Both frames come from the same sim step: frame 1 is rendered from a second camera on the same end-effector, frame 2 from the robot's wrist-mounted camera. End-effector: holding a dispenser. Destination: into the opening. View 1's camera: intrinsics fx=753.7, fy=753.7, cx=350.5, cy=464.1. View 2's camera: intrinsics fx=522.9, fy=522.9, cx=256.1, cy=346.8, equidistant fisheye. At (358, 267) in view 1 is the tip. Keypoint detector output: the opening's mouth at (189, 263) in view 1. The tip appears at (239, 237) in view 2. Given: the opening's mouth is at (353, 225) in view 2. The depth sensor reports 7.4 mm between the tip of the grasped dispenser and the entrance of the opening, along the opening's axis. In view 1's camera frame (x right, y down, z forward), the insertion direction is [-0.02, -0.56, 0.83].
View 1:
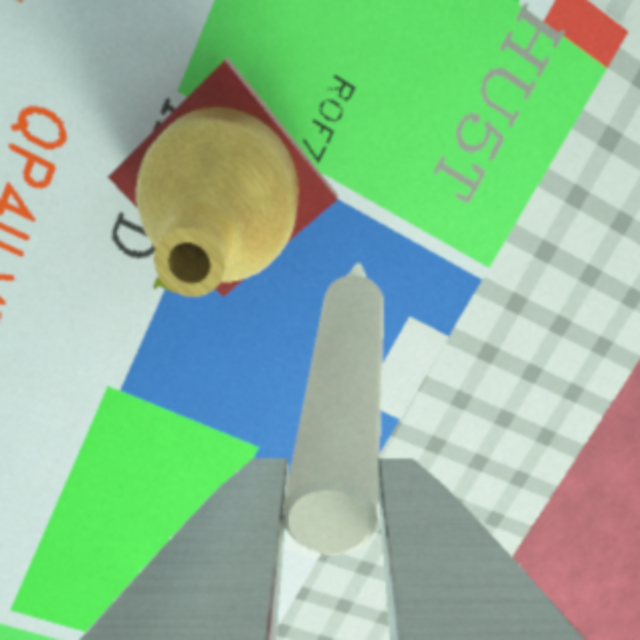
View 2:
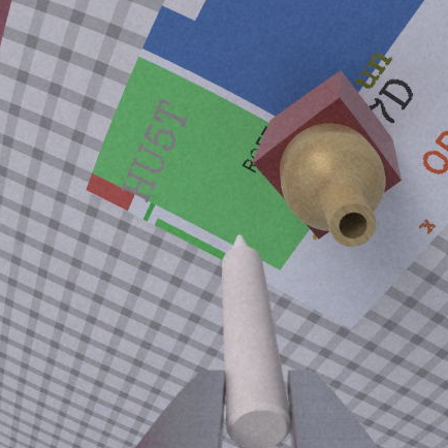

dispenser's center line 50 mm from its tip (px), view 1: (346, 366)
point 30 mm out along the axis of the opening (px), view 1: (166, 312)
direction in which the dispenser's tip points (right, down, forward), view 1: [0.05, -0.57, 0.82]
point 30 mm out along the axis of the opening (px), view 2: (368, 262)
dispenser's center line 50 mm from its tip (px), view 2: (247, 312)
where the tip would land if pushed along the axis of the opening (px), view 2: (240, 229)
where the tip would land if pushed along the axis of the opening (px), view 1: (357, 256)
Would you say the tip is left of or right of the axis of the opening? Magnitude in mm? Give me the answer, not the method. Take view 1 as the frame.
right, 38.9 mm
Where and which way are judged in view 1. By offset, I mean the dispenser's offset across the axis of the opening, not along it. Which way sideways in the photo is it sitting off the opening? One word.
right
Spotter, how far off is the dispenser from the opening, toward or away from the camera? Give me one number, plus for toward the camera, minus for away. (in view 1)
+11.0 mm
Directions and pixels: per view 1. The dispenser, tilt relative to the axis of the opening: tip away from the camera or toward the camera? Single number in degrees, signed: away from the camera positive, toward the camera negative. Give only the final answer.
-1
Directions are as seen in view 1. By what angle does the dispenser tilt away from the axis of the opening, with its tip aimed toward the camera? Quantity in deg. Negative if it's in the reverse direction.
1
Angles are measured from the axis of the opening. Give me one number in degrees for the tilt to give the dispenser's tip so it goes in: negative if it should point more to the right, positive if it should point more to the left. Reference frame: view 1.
+4°
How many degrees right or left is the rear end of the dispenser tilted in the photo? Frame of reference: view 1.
4° left.
